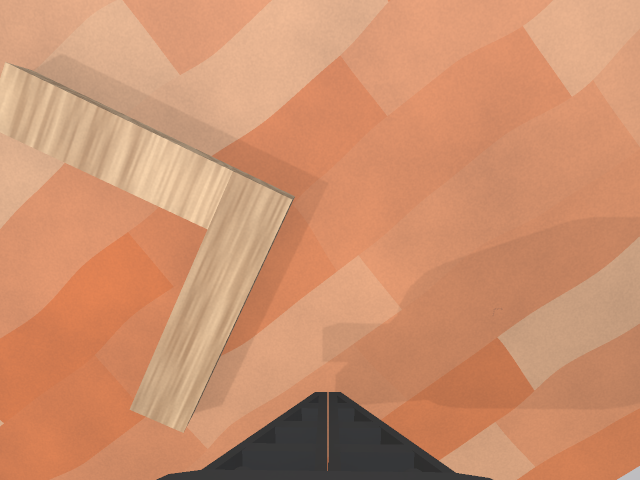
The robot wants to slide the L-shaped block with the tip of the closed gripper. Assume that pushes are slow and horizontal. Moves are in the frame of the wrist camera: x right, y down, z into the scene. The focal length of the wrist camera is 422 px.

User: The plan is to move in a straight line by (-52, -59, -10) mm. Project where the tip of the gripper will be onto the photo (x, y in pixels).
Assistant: (162, 230)

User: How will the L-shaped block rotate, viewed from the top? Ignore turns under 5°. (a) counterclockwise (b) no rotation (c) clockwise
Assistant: b

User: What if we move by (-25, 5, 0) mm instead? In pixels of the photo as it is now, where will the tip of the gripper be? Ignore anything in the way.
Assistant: (253, 421)
